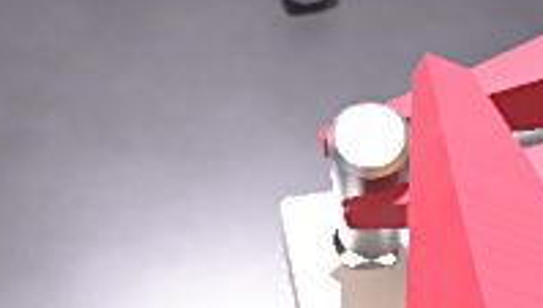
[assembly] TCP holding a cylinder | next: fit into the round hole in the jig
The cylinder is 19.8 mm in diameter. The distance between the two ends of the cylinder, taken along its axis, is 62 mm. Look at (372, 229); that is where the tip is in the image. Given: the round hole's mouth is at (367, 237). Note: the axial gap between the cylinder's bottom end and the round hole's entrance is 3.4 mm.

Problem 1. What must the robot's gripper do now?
Tilt the cylinder's upper end 3° right and 15° away from the camera, pivoting on its tip. Move the cylinder 1 mm left. Then guide it straight in.
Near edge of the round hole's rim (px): (364, 265)
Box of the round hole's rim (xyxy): [333, 209, 401, 266]
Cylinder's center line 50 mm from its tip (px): (370, 157)
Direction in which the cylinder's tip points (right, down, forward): [0.04, 0.36, 0.93]
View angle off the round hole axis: 35°
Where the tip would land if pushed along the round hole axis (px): (371, 236)
